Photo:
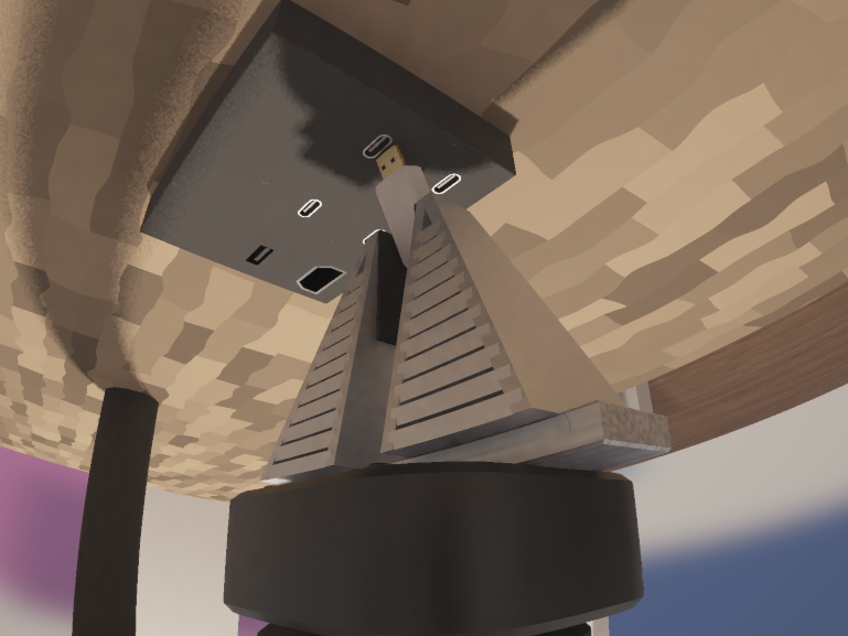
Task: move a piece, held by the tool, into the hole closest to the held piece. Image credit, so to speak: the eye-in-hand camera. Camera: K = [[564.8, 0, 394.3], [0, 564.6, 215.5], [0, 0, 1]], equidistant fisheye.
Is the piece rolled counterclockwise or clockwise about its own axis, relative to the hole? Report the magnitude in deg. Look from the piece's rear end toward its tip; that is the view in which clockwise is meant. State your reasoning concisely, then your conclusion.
Across its tip, its midline runs from (377, 160) to (397, 144)
Matched to the hole, that would run from (377, 160) to (397, 144)
So it's rolled about 0°
Answer: 0°

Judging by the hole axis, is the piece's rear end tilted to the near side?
no

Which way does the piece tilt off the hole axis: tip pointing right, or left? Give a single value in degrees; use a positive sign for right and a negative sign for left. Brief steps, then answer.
Tip at (387, 152)
10 mm back along its center line: (401, 187)
If it were straight, that would be at (386, 183)
The difference has a component of 15.2 px right
At about 4.13 px/mm, that's 15.2 / 4.13 = 3.7 mm
Its rear end leans asin(3.7 / 10) = 22° that way, so its tip points left
Answer: -22

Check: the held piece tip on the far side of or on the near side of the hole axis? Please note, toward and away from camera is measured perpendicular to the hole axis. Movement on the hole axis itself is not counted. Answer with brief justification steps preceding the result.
Tip at (387, 152), hole at (377, 146)
Gap along the axis ≈ 0.7 mm
Pushed straight in, it lands at (387, 150)
Its miss has a component of 3.8 px to the far side
Scale that way ≈ 2.74 px/mm
Offset = 3.8 / 2.74 = 1.4 mm
Answer: far side
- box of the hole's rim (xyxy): [364, 136, 390, 156]
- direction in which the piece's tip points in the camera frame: [-0.35, -0.89, 0.28]
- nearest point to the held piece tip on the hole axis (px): (377, 148)
